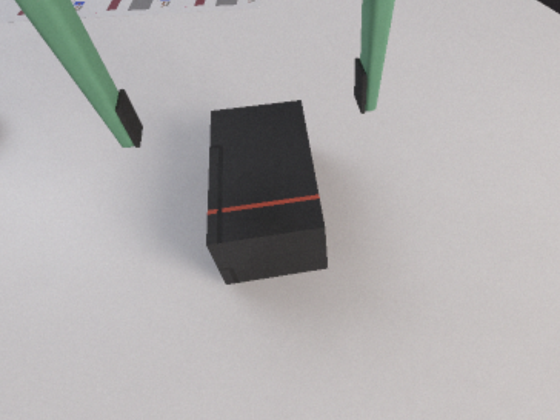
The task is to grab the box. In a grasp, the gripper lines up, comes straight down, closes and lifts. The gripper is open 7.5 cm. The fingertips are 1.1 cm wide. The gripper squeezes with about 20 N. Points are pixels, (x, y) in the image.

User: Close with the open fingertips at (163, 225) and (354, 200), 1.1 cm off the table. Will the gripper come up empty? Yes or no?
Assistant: No
